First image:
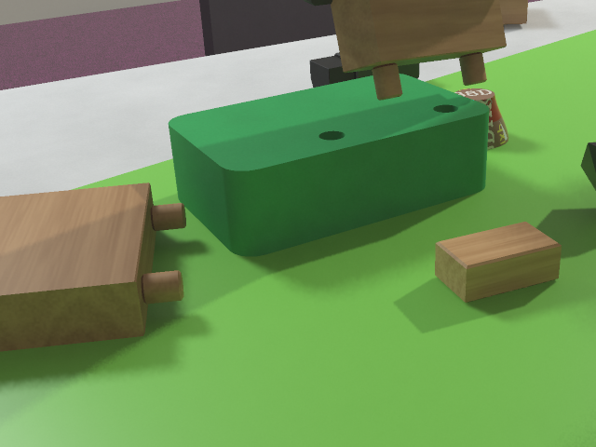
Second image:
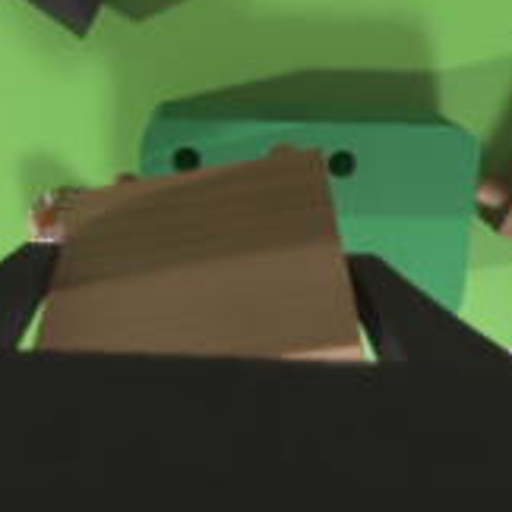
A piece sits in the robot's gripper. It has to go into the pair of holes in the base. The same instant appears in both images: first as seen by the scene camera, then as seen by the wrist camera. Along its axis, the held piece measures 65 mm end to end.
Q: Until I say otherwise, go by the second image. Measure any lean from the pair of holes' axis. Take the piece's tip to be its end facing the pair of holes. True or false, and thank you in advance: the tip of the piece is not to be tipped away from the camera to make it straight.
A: False
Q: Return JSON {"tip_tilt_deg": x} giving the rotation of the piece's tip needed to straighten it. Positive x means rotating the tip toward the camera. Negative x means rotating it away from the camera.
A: {"tip_tilt_deg": -20.3}
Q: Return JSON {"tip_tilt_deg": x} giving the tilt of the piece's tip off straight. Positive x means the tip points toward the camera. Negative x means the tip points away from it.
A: {"tip_tilt_deg": 20.3}
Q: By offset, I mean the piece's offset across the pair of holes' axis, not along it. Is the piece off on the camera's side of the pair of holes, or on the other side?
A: the camera's side
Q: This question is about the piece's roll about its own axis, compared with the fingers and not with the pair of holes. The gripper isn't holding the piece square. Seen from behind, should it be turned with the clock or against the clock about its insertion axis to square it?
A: It should be turned with the clock.
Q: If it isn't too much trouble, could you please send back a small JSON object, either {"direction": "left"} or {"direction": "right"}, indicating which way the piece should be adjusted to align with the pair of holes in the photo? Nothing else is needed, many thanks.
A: {"direction": "right"}
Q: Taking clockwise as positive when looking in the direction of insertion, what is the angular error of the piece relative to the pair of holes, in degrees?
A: -15.6°
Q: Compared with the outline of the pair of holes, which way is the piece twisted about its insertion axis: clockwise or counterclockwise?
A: It's twisted counterclockwise.
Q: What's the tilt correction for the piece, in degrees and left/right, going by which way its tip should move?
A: 7.0° left
